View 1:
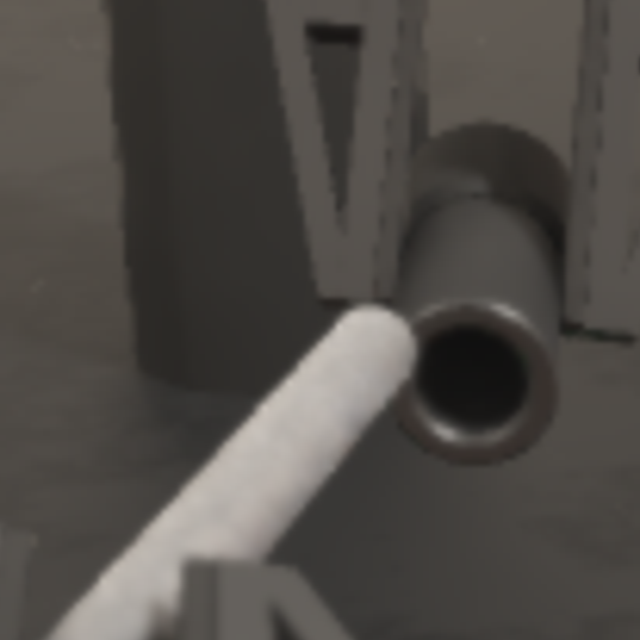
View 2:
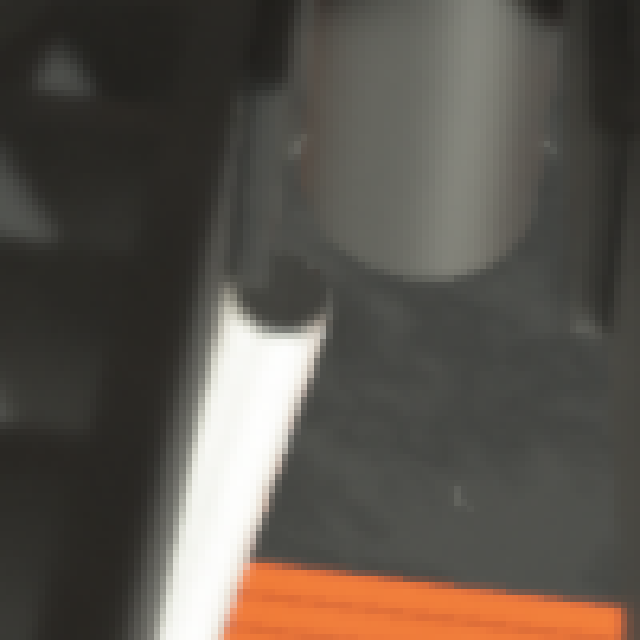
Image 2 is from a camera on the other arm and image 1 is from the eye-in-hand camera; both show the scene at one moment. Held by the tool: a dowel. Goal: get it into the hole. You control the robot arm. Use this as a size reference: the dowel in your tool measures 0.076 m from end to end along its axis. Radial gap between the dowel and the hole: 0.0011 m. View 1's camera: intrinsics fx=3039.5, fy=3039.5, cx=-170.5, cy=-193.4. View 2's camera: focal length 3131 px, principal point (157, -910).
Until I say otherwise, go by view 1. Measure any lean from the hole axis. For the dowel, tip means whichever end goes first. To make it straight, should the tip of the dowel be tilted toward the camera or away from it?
The tip should be tilted 3° toward the camera.
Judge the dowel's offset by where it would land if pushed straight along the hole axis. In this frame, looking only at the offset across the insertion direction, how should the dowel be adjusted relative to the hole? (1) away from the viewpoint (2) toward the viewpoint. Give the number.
1
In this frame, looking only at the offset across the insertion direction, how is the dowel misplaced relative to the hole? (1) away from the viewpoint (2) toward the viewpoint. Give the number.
2
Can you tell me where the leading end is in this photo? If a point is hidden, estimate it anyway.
(374, 347)
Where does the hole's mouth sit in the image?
(470, 384)
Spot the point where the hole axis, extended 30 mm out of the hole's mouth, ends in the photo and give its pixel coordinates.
(456, 537)
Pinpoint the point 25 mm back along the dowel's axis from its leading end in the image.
(294, 441)
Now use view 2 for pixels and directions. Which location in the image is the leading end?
(278, 291)
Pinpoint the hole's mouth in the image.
(418, 183)
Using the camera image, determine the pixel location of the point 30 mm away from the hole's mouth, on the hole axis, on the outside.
(382, 509)
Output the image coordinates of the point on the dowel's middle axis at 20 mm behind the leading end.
(207, 513)
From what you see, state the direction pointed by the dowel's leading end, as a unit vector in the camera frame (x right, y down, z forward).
[0.19, -0.85, -0.49]
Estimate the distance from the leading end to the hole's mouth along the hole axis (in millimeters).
5.7
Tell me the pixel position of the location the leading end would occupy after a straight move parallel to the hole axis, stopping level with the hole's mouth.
(283, 224)
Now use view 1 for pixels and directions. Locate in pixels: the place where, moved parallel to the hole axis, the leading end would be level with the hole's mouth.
(379, 322)
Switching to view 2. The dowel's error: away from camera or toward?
Toward the camera.
